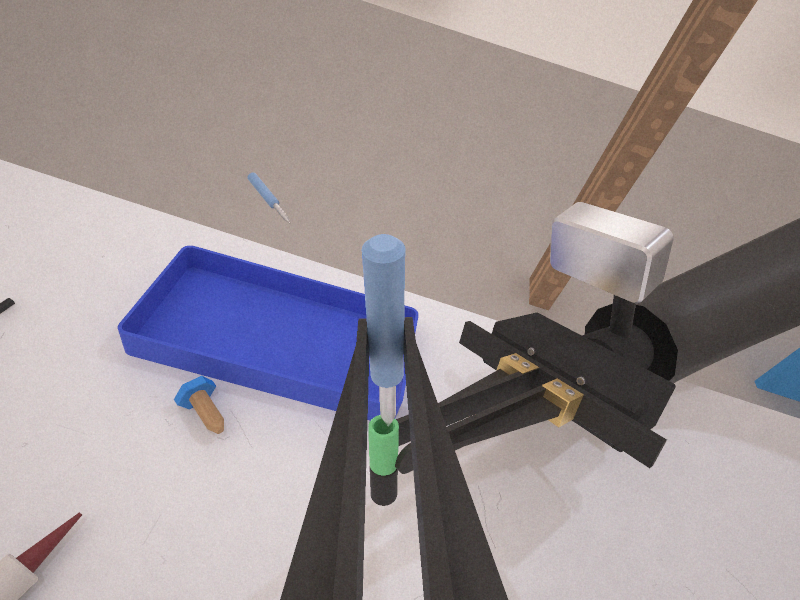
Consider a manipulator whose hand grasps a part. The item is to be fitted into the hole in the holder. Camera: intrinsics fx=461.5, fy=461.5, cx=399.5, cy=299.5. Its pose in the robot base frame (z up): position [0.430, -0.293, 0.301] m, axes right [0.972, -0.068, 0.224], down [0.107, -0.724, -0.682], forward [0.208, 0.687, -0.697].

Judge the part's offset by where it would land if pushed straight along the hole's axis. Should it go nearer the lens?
No
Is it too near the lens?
Yes
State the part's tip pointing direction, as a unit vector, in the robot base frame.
[0.22, -0.02, -0.98]
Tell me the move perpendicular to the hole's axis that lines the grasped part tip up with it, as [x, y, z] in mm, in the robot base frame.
[-1.5, 3.5, -1.1]
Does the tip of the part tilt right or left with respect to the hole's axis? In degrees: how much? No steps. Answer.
1° right
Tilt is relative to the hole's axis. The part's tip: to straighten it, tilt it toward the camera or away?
Toward, by 12°.
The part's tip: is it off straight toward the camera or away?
Away, by 12°.
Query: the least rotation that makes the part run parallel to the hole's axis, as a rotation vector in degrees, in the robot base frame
[-11, 1, -3]
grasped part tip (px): (388, 425)
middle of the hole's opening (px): (383, 425)
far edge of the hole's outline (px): (383, 417)
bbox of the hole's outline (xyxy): [373, 417, 393, 433]
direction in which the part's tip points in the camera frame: [0.00, 0.70, 0.71]
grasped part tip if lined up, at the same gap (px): (383, 418)
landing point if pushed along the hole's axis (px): (388, 432)
